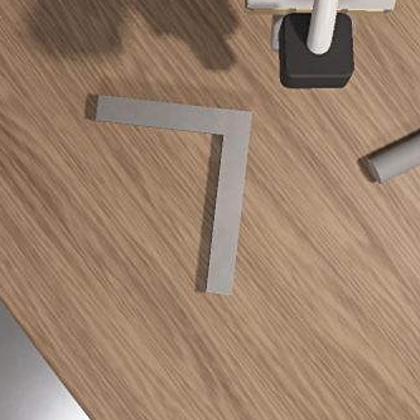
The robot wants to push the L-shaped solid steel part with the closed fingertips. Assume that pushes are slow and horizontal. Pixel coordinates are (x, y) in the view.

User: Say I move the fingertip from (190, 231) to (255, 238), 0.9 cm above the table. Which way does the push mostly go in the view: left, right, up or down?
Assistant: right

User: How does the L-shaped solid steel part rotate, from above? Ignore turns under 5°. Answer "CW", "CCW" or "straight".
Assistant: CCW
